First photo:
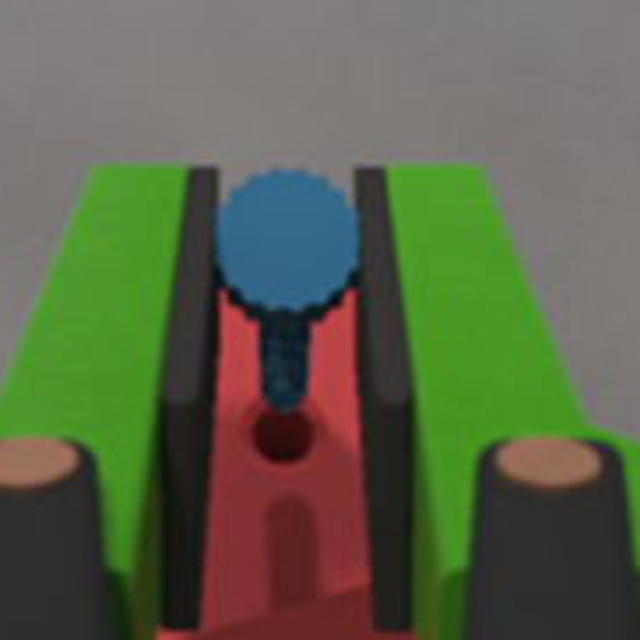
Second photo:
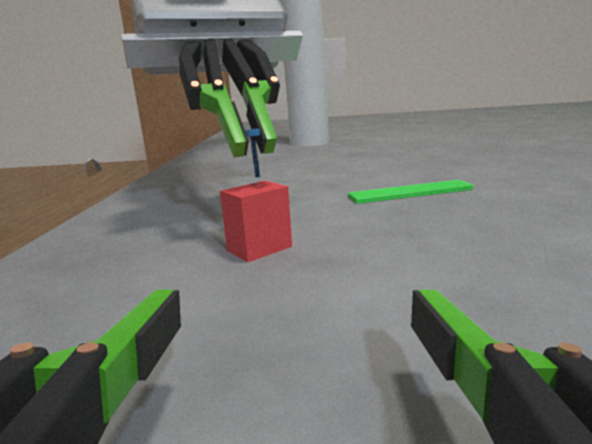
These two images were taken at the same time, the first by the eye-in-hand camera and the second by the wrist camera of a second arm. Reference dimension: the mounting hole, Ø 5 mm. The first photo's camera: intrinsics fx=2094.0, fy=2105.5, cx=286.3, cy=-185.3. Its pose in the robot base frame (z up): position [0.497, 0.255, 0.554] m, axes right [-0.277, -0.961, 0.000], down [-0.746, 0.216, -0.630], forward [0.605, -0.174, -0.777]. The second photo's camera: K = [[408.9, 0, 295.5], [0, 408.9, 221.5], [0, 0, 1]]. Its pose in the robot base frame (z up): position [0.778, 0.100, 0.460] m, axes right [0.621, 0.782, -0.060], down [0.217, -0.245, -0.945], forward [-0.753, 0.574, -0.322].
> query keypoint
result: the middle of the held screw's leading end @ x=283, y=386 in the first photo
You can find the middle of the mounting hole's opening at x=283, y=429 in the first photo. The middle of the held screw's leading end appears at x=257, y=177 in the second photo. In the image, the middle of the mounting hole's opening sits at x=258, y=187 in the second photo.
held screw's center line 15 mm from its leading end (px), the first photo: x=285, y=318
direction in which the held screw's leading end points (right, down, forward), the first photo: [-0.01, 0.54, 0.84]
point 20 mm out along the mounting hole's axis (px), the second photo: x=255, y=156
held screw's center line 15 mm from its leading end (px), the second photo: x=254, y=153
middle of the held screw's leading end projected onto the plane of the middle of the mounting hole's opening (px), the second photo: x=258, y=187
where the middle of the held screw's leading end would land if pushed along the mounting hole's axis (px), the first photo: x=284, y=422

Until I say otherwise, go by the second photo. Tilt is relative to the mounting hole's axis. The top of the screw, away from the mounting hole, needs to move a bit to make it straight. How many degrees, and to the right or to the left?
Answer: 2° to the right

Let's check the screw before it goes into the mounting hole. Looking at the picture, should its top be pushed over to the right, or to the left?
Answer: Right

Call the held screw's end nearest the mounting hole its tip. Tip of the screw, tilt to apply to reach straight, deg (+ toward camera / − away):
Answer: -6°

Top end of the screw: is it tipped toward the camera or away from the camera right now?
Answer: away
